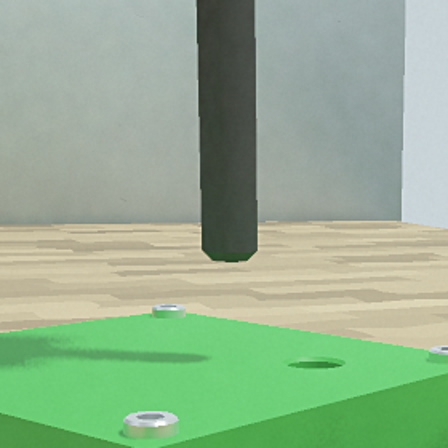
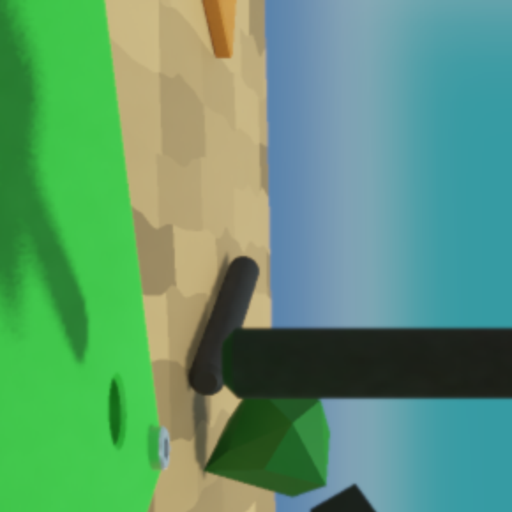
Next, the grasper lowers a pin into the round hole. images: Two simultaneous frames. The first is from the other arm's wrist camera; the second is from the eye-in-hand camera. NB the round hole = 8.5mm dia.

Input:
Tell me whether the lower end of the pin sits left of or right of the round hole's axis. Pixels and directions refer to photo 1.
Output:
left
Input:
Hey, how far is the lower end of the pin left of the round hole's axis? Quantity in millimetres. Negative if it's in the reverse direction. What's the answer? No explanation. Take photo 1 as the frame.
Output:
12.6
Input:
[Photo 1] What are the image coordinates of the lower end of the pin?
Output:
(229, 260)
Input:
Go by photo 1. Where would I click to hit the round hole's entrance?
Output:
(314, 362)
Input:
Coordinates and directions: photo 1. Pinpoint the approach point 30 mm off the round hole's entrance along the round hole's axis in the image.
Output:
(315, 161)
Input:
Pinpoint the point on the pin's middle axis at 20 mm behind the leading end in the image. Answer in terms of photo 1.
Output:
(227, 121)
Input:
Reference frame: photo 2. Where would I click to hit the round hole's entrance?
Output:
(117, 411)
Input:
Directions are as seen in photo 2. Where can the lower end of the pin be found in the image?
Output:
(224, 363)
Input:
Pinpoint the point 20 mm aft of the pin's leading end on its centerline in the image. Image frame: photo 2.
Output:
(396, 363)
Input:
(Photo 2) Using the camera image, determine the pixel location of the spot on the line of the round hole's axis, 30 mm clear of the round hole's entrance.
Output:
(358, 411)
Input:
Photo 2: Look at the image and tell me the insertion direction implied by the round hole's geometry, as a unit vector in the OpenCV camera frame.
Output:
[-1.00, 0.00, 0.00]
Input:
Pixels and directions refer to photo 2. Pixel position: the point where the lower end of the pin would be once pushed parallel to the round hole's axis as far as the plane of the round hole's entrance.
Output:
(94, 363)
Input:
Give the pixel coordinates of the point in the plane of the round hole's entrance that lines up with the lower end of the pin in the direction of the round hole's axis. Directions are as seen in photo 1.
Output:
(231, 360)
